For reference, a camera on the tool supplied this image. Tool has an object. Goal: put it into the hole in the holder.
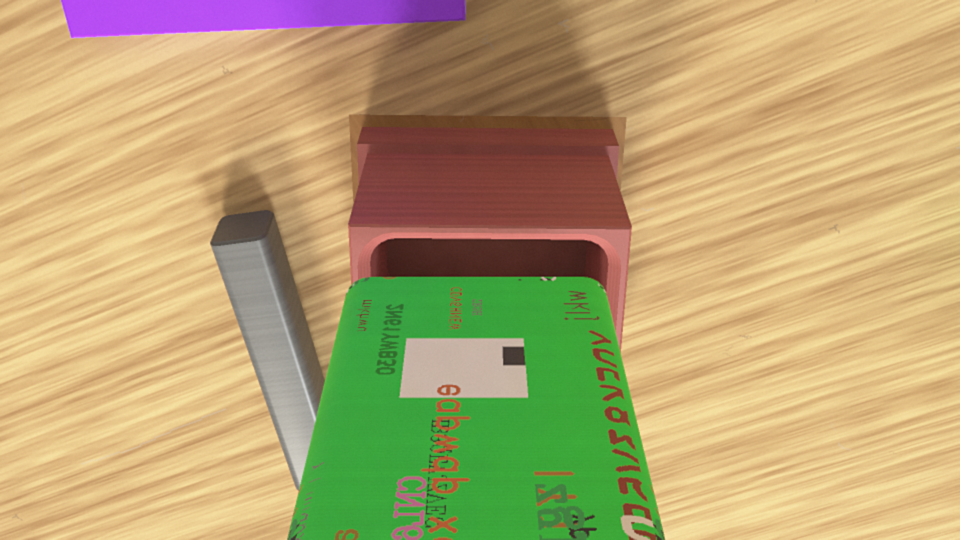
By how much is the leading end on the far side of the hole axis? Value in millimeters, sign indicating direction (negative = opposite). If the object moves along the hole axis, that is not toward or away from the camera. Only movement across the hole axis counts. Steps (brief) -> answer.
Leading end at [476, 343], hole at [488, 310]
Gap along the axis ≈ 19.4 mm
Pushed straight in, it lands at [476, 287]
Its miss has a component of 23.5 px nearer to the camera
Scale that way ≈ 4.9 px/mm
Offset = 23.5 / 4.9 = 4.8 mm
Final answer: -4.8
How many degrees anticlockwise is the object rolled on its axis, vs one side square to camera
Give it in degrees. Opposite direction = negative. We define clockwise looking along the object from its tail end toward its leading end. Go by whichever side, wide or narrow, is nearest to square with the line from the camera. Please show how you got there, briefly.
Across its leading end, its midline runs from [354, 343] to [597, 343]
Square to the camera, that would run from [354, 343] to [597, 343]
So it's rolled about 0°
Final answer: 0
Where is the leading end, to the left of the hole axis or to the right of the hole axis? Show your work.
Leading end at [476, 343], hole at [488, 310]
Gap along the axis ≈ 19.4 mm
Pushed straight in, it lands at [476, 287]
Its miss has a component of 12.2 px to the left
Scale that way ≈ 5.58 px/mm
Offset = 12.2 / 5.58 = 2.2 mm
Final answer: left
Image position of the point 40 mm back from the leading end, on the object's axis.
[476, 508]
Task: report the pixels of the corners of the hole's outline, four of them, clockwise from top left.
[367, 242], [611, 244], [601, 373], [373, 372]
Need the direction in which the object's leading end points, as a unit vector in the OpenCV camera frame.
[0.00, -0.46, 0.89]
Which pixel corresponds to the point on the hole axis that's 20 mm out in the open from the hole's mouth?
[490, 370]
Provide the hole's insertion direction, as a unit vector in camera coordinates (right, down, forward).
[0.00, -0.46, 0.89]
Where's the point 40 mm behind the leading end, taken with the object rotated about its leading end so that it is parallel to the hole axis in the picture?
[476, 508]
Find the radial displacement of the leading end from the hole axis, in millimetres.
5.3 mm
